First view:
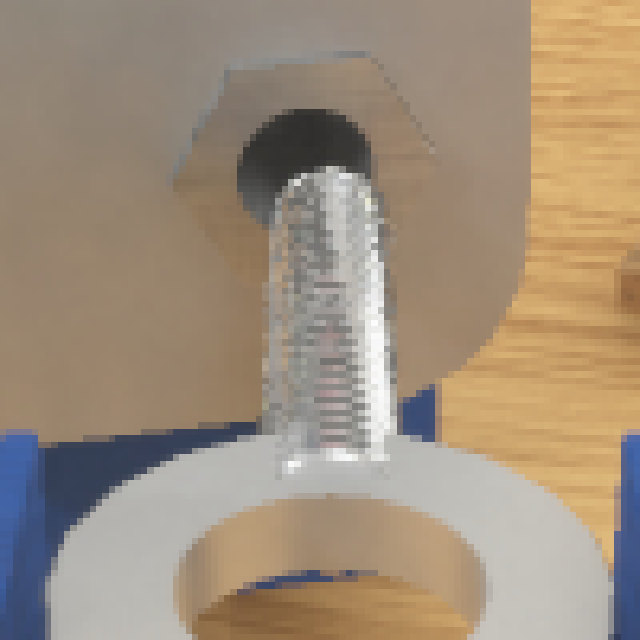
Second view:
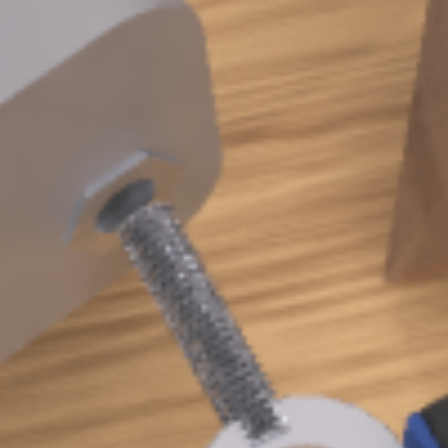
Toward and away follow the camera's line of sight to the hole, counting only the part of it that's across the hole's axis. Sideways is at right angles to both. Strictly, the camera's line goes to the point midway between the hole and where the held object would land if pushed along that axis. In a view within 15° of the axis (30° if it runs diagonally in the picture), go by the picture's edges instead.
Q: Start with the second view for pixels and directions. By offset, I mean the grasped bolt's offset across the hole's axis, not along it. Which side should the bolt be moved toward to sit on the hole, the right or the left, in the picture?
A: left

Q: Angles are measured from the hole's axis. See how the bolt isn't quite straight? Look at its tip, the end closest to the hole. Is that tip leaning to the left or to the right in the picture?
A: Right

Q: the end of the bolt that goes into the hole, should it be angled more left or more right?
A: left

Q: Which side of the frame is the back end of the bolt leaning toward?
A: Left

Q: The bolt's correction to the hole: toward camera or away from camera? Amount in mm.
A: Toward camera, 3 mm.
